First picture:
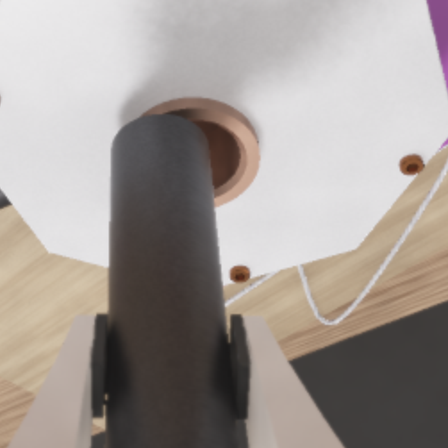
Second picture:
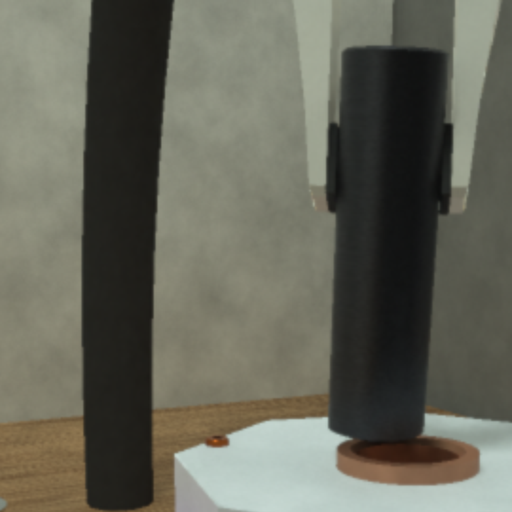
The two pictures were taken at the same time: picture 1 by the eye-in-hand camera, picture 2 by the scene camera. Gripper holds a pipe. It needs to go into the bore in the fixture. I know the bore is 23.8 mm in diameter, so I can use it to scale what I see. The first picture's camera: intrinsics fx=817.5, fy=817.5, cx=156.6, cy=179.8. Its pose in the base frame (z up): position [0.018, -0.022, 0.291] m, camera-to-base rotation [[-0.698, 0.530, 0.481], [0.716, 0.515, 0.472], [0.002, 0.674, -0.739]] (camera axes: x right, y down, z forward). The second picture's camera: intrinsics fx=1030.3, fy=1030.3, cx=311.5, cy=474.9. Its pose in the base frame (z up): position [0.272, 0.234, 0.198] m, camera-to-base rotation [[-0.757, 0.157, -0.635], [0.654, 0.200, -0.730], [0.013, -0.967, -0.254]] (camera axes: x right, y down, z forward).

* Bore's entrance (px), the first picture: [191, 162]
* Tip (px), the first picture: [159, 151]
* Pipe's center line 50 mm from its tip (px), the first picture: [167, 333]
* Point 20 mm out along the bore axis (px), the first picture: [194, 222]
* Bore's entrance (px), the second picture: [407, 449]
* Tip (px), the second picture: [375, 427]
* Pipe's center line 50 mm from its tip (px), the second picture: [387, 209]
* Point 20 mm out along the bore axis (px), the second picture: [411, 363]
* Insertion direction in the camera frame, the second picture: [-0.01, 0.97, 0.25]
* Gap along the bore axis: 3.5 mm
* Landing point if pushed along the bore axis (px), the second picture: [375, 442]
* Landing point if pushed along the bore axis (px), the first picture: [159, 141]

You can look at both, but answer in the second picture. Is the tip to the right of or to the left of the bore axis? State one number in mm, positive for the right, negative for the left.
-7.6

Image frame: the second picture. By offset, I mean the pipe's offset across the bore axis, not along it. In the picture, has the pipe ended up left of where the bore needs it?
Yes

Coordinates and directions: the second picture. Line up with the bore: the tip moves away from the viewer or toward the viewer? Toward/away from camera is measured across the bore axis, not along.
Toward

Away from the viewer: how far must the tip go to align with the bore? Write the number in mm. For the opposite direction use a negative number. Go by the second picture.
-6.7

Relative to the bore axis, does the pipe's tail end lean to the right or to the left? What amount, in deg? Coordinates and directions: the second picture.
Right, 1°
